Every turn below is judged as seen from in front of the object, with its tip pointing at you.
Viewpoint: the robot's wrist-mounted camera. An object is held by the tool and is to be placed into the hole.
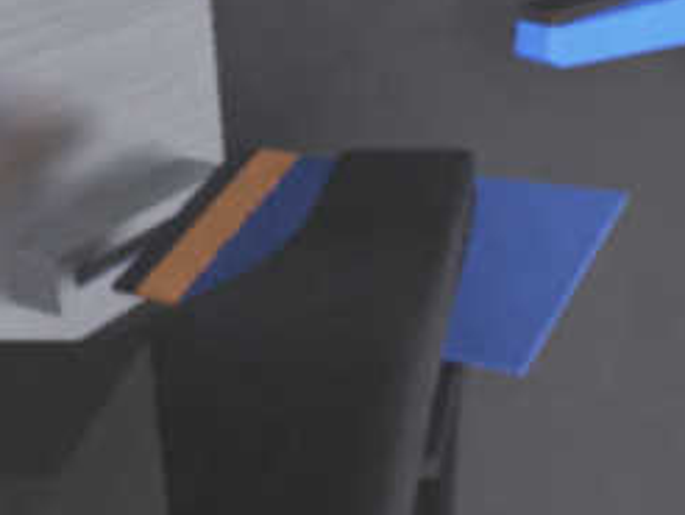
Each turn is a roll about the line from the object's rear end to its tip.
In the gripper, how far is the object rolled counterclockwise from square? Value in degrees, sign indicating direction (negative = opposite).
-24
